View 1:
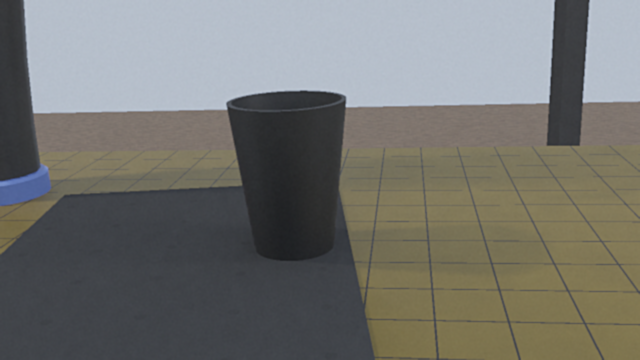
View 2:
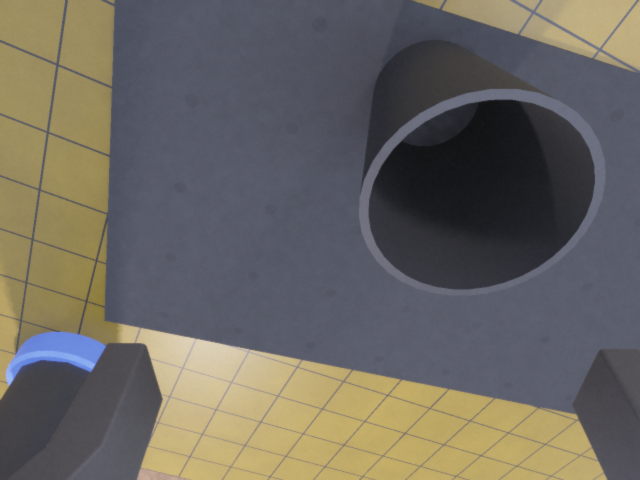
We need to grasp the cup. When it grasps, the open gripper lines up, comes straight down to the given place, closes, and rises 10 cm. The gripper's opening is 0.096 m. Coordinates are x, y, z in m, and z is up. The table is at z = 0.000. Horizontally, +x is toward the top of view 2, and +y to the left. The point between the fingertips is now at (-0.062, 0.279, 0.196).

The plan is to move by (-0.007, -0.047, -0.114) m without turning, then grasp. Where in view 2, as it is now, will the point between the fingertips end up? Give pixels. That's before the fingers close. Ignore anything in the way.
(462, 167)

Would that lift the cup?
Yes

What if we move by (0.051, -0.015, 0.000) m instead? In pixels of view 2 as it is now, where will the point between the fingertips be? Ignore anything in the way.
(477, 173)
